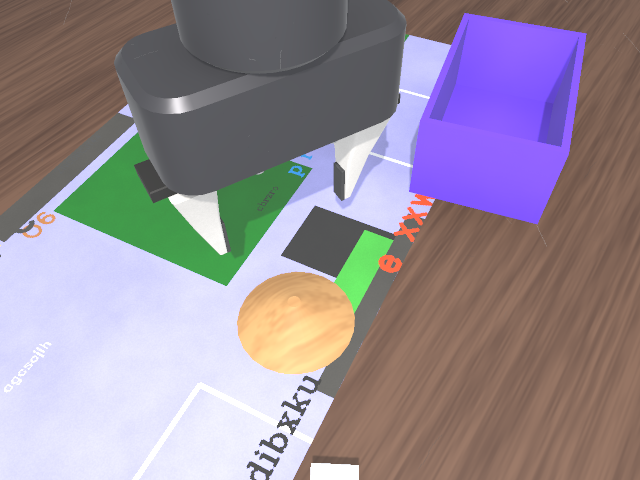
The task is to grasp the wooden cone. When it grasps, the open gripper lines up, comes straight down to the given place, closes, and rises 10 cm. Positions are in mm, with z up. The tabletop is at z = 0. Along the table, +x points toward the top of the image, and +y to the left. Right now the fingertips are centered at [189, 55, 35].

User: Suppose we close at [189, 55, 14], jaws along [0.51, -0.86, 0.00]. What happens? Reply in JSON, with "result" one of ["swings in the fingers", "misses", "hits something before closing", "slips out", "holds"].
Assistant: {"result": "misses"}
